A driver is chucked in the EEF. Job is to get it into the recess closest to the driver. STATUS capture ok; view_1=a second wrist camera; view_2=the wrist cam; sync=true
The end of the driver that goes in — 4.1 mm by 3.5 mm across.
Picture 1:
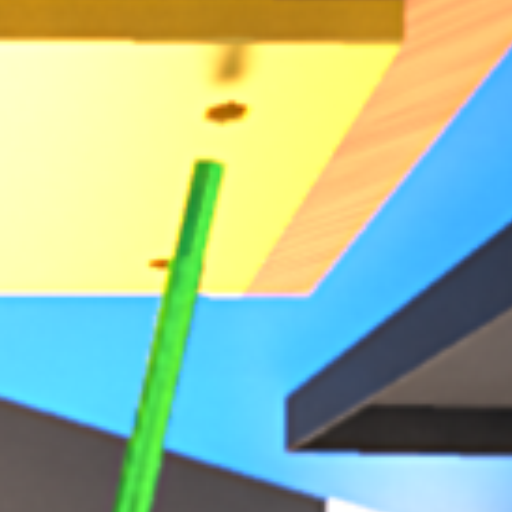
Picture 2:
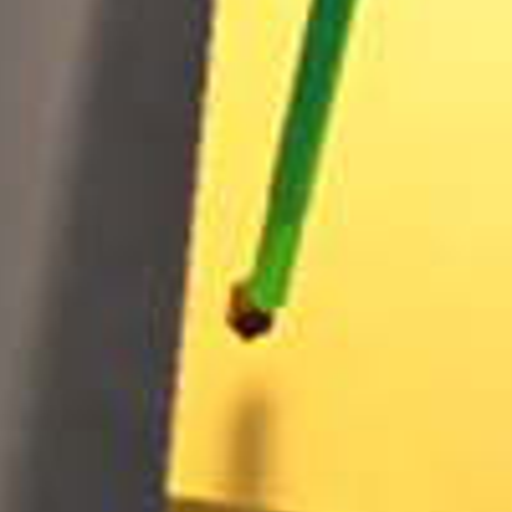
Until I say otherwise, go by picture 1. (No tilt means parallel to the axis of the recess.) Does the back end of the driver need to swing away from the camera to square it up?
No
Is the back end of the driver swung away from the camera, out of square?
Yes
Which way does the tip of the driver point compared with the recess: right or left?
Right
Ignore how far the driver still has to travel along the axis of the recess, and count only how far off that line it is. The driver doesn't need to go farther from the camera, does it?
Yes, it does.
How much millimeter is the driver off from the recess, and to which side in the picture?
1.7 mm to the left
